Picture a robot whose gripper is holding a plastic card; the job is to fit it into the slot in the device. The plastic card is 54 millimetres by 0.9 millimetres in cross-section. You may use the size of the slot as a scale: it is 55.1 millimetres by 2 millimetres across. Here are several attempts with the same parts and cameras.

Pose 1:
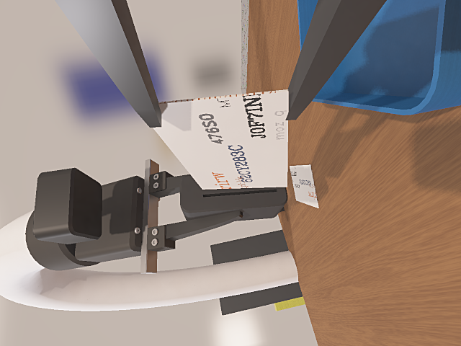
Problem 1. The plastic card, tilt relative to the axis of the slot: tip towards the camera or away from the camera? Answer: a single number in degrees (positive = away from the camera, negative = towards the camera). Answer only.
+3.2
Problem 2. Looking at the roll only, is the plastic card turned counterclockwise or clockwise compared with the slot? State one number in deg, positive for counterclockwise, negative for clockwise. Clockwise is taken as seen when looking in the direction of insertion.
-7.6
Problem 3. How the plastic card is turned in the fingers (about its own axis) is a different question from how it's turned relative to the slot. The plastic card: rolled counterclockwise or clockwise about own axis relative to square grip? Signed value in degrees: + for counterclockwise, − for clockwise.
-7.7
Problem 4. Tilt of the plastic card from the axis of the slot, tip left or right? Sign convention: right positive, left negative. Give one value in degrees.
+12.7
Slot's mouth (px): (240, 193)
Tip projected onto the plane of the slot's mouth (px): (240, 201)
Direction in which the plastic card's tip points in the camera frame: [0.19, 0.41, 0.89]
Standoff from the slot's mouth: 27.8 mm

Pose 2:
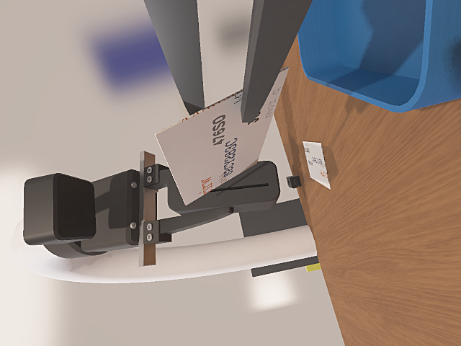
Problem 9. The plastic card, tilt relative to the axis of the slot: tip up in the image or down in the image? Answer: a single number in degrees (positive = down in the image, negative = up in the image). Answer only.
+4.8
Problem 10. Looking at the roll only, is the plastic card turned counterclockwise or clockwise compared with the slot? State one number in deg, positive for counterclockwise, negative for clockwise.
+28.0
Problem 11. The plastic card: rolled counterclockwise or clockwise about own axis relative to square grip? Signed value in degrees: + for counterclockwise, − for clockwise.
+28.0
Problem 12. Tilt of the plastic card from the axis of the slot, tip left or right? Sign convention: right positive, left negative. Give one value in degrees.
-7.2
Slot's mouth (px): (229, 188)
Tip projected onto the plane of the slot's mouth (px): (224, 189)
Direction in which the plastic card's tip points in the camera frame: [-0.04, 0.37, 0.93]
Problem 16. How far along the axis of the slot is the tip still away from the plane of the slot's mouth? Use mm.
Unclear from nearly end-on: roughly 6 to 26 mm. A look from the side would settle it.

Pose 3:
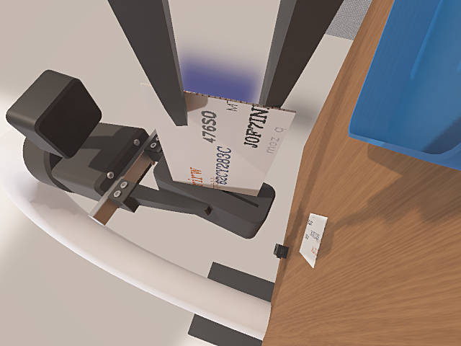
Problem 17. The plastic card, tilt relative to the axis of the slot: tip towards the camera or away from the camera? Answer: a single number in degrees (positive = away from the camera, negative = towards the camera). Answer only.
+4.1
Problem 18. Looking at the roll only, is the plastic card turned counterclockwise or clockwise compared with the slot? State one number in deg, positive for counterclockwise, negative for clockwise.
+15.1
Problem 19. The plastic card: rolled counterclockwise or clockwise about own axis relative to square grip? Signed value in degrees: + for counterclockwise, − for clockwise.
-15.1
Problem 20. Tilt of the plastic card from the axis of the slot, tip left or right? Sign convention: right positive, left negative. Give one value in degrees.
+1.4
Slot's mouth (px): (218, 188)
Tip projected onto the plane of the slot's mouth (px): (214, 188)
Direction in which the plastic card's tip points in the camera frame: [-0.07, 0.41, 0.91]
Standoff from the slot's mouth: 0.7 mm

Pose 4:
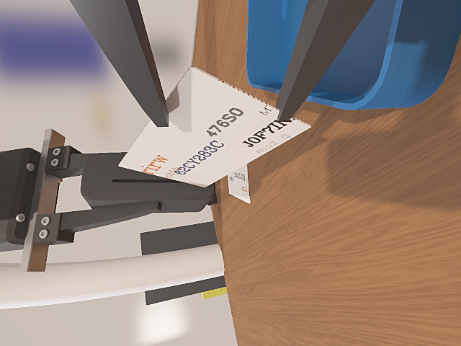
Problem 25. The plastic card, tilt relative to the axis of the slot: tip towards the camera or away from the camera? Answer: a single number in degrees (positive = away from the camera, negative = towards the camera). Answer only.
-1.7
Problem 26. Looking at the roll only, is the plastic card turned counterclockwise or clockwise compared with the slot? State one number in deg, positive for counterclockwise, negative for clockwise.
-6.6
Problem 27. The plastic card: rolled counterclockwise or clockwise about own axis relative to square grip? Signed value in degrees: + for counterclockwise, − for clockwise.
-7.1
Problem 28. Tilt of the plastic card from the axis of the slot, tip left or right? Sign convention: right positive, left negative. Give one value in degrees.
-18.5
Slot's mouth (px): (160, 181)
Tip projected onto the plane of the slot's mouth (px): (164, 182)
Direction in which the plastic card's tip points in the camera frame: [-0.57, 0.33, 0.75]
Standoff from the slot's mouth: 9.0 mm

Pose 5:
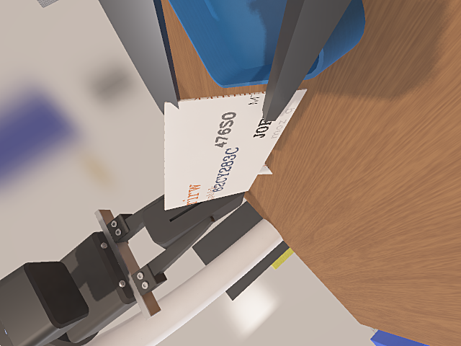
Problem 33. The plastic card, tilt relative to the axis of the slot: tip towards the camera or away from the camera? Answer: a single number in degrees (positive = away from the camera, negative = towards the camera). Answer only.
-6.3
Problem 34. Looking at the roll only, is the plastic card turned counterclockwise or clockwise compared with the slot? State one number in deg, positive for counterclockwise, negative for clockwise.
-14.9
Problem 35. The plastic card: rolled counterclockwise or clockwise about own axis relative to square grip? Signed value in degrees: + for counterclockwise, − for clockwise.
+14.1
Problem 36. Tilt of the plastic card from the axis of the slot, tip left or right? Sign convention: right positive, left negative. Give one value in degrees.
-11.4
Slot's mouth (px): (202, 200)
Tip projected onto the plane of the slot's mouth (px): (210, 212)
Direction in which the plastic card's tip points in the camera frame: [-0.21, 0.51, 0.84]
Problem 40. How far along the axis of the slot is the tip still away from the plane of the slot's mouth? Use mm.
Unclear at this size: roughly 23 to 44 mm. A closer look would settle it.

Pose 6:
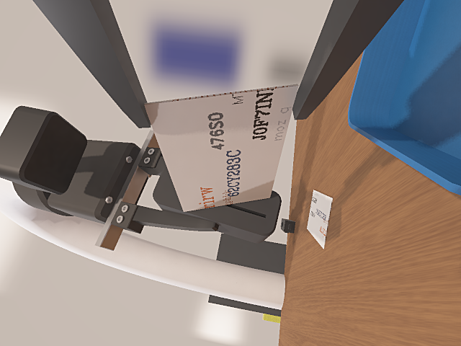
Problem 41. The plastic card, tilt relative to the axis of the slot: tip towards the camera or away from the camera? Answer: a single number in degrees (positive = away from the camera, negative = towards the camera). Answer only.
-10.6
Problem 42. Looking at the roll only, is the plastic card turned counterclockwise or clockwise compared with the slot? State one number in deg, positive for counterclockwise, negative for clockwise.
+26.4
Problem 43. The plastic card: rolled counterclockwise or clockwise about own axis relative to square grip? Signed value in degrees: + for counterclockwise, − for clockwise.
+4.4
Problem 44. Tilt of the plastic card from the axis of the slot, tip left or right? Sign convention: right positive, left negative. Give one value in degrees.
+3.9
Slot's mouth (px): (223, 203)
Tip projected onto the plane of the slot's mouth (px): (227, 204)
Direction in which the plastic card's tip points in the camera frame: [0.01, 0.54, 0.84]
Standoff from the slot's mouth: 0.7 mm

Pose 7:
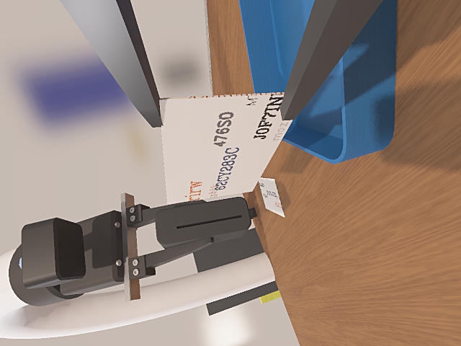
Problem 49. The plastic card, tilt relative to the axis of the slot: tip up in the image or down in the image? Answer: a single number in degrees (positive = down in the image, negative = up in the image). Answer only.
+5.2
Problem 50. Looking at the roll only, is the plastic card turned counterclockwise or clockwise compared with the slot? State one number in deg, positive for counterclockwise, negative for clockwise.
+1.5
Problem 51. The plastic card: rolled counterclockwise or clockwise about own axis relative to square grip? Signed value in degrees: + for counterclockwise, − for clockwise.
+8.2
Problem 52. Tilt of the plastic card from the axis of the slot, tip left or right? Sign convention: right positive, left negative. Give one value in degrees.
-5.0
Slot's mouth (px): (209, 221)
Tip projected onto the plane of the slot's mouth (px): (209, 221)
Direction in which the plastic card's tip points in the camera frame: [-0.17, 0.49, 0.86]
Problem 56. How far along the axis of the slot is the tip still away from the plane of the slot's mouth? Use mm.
Unclear from nearly end-on: roughly 51 to 74 mm. A look from the side would settle it.

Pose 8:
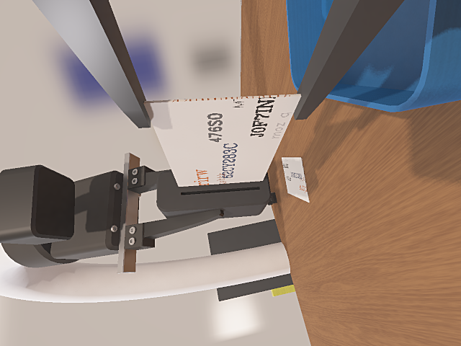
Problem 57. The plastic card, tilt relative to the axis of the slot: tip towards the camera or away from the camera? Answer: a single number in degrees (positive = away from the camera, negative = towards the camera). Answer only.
0.0
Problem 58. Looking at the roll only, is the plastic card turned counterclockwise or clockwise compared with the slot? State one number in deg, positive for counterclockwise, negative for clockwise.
0.0
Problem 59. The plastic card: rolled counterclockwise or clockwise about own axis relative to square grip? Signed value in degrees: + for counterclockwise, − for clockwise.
0.0
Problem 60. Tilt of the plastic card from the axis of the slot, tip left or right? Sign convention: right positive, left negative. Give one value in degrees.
0.0
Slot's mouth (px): (220, 190)
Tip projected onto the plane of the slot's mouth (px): (220, 190)
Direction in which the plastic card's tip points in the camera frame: [-0.04, 0.37, 0.93]
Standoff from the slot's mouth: 15.6 mm
